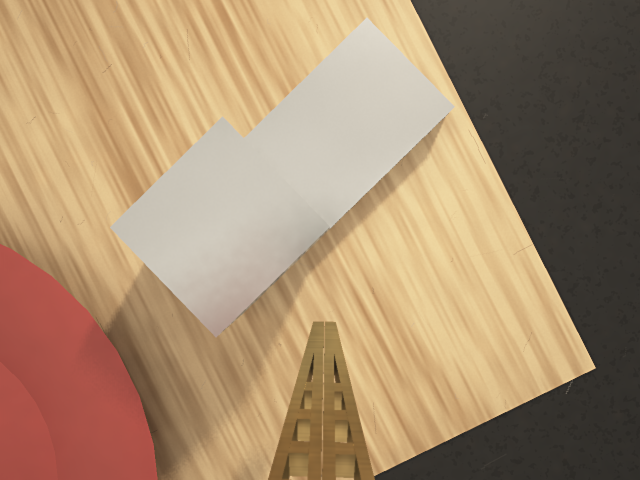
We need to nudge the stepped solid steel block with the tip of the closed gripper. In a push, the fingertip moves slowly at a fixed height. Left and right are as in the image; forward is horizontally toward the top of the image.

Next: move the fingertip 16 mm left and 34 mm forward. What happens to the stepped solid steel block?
It slides along with almost no turn.
